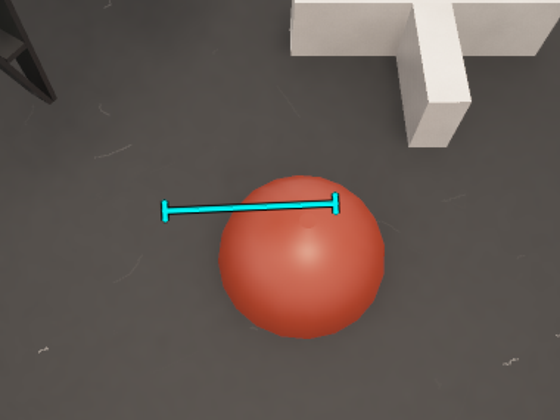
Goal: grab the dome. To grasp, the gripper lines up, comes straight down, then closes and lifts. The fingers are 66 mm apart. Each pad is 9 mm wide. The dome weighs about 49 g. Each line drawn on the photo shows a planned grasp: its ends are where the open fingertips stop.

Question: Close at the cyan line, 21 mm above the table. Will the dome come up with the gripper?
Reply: No
